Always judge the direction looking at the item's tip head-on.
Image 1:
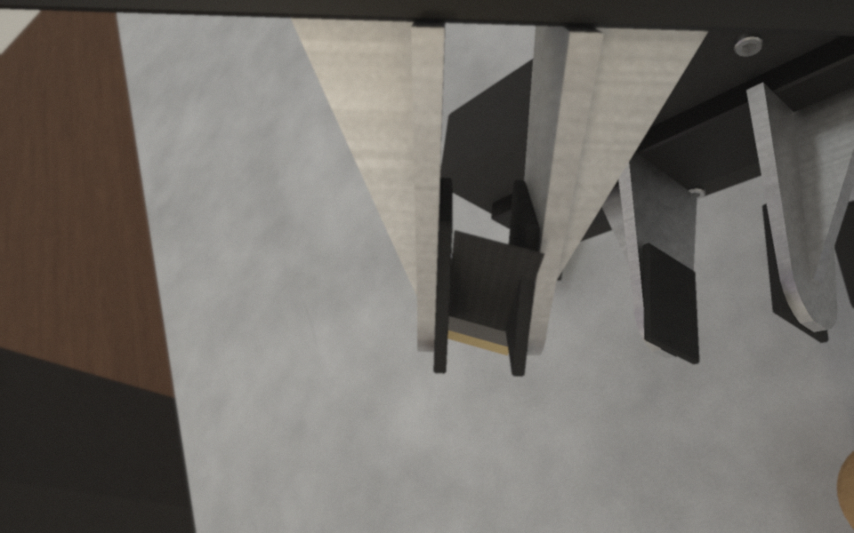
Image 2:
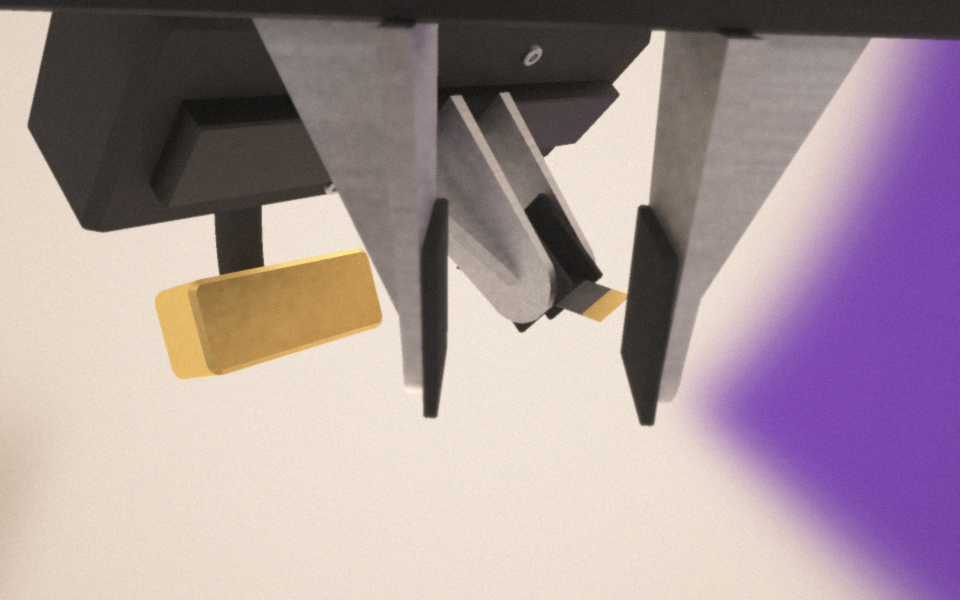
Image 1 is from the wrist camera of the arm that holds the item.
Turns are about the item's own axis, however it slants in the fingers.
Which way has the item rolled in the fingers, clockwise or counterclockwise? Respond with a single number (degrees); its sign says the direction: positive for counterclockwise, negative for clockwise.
14

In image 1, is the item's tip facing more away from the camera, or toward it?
Away

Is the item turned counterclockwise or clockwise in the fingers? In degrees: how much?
Counterclockwise, 14 degrees
